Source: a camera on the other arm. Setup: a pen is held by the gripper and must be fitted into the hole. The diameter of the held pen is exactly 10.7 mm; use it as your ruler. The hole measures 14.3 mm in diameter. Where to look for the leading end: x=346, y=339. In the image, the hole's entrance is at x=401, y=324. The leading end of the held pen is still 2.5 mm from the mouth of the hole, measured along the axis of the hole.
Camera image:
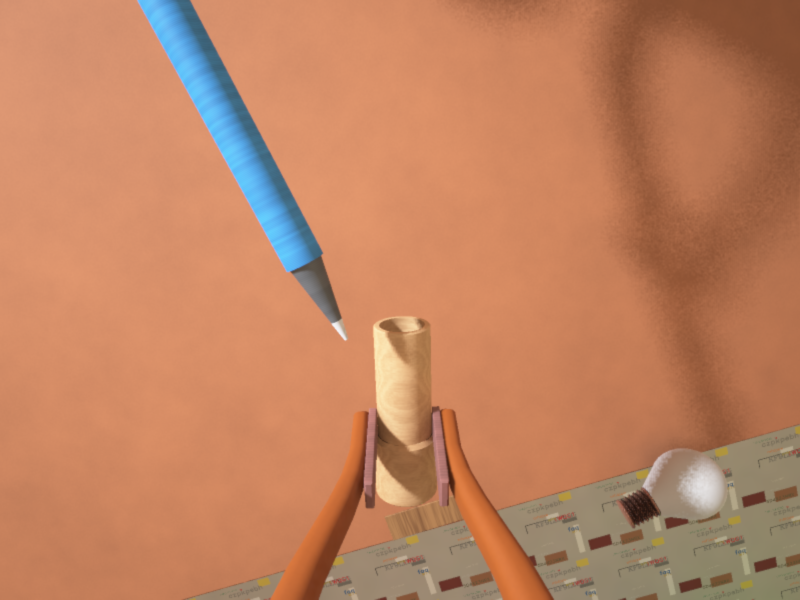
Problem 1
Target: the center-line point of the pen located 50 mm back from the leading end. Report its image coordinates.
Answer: x=255, y=169

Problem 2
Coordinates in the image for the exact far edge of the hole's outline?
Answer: x=400, y=317

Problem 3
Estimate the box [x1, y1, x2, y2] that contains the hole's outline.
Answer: [379, 317, 424, 332]

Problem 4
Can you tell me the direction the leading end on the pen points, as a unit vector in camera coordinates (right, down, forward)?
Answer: [0.44, 0.87, 0.22]

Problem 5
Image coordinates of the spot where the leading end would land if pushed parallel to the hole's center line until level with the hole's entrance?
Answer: x=347, y=347

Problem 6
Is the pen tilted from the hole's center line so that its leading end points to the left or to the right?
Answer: right

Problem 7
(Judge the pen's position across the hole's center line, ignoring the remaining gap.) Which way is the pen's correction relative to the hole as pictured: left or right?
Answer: Right

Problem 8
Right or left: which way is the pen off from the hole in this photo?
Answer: It's off to the left.

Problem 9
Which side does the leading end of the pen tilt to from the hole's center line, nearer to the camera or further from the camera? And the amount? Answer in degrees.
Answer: nearer, 2.7°

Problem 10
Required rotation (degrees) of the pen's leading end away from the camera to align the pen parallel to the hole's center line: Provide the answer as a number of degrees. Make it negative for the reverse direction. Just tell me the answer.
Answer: 2.7

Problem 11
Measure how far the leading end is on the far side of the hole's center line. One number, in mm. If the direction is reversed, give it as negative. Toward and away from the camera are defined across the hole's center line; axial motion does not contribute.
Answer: -18
